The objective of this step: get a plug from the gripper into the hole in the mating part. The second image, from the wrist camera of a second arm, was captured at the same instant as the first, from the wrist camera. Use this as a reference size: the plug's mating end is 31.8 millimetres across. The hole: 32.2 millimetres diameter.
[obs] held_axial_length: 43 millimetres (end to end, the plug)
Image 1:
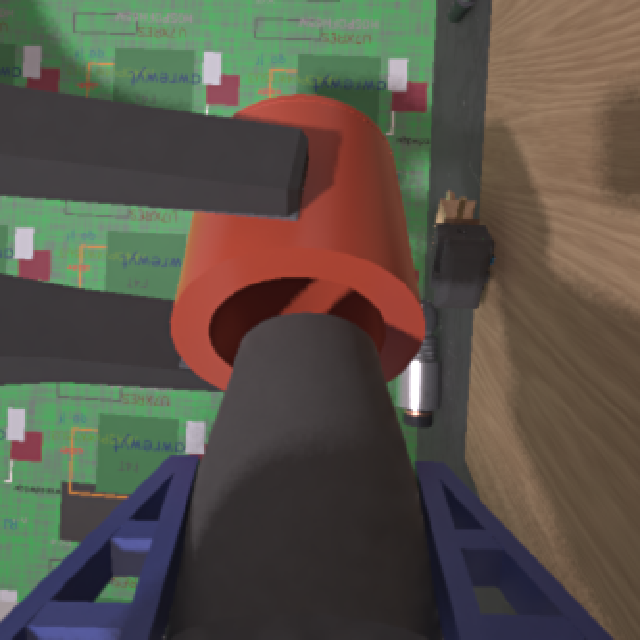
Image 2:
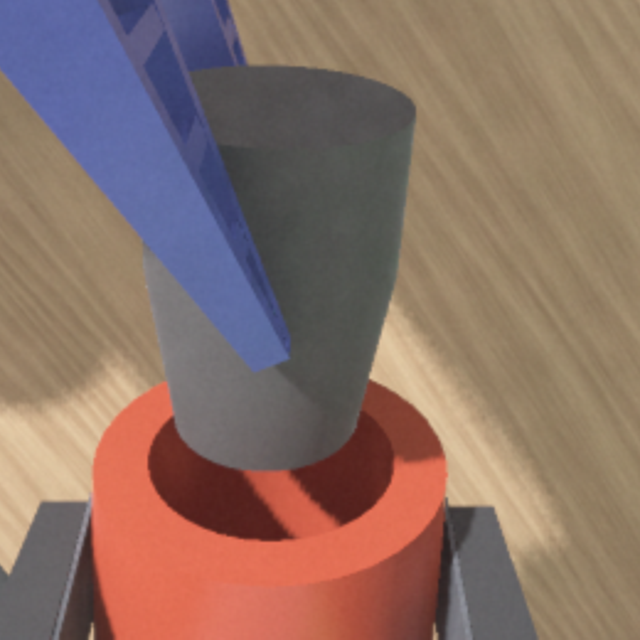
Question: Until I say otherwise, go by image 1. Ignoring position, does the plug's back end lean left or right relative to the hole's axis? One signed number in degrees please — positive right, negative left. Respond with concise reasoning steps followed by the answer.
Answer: Leading end at (307, 356)
30 mm back along its center line: (305, 545)
If it were straight, that would be at (308, 546)
The difference has a component of 3.2 px left
At about 7.36 px/mm, that's 3.2 / 7.36 = 0.4 mm
Its back end leans asin(0.4 / 30) = 1° that way, so its leading end points right
=> -1
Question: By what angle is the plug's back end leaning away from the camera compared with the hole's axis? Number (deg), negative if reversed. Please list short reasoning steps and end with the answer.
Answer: Leading end at (307, 356)
30 mm back along its center line: (305, 545)
If it were straight, that would be at (308, 546)
The difference has a component of 0.2 px toward the camera
At about 3.01 px/mm, that's 0.2 / 3.01 = 0.1 mm
Its back end leans asin(0.1 / 30) = 0° that way
=> 0
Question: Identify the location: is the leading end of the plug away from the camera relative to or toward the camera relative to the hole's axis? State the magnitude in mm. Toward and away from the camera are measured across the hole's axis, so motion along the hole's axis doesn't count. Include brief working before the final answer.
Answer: Image 1: leading end at (307, 356), hole at (297, 336)
Image 2: leading end at (266, 411), hole at (272, 453)
Let g be the gap along the axis, d the offset away from image 1's camera, and s the offset to the right in image 1
s ≈ 1.9 mm
In image 1 it looks 3.4 mm out along the axis: 0.8 g + 0.6 d - 0.01 s = 3.4
In image 2 it looks -1.0 mm across the axis (right is positive): 1.0 d - 0.01 s = -1.0
Solving: g = 5.0 mm, d = -1.0 mm
=> Toward, 1.0 mm
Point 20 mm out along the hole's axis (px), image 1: (296, 443)
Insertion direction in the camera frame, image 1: [0.01, -0.62, 0.79]
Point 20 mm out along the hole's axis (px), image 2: (277, 314)
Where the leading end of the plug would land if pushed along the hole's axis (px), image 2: (265, 444)
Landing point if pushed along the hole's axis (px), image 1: (307, 333)
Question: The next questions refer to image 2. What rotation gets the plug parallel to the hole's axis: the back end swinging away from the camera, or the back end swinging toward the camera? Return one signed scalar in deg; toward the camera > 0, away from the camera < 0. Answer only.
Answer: -1
